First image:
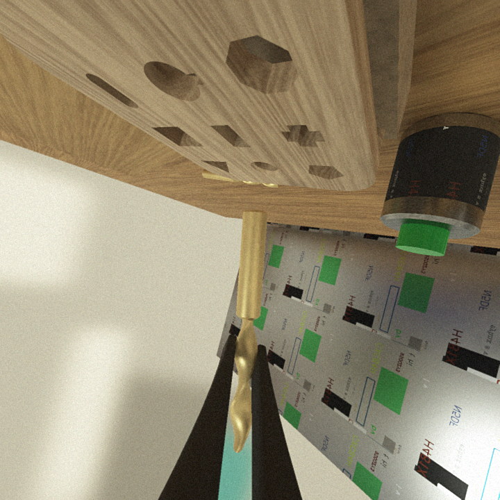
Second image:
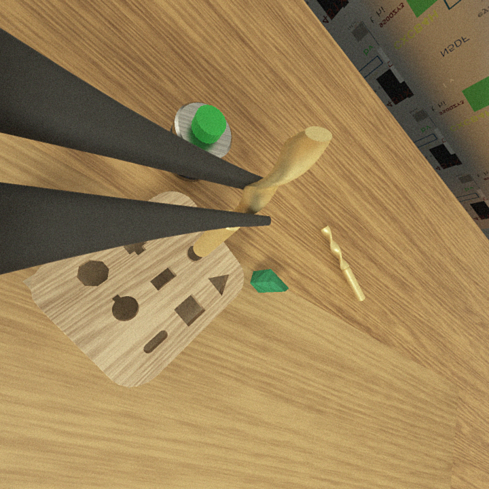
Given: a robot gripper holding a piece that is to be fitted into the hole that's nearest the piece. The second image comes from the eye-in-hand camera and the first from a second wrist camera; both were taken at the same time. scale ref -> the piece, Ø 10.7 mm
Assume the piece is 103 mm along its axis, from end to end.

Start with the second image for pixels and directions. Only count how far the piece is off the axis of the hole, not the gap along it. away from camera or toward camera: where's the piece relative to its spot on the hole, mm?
toward camera, 2.6 mm
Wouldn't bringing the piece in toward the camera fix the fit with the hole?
No
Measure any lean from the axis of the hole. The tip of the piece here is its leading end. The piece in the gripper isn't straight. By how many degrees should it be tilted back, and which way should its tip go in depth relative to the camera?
3.7°, tip away from the camera
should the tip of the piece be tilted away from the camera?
yes
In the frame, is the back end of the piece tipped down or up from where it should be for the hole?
up
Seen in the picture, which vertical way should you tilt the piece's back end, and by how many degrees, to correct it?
Down, 10.0°
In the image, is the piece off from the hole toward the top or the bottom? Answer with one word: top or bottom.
top
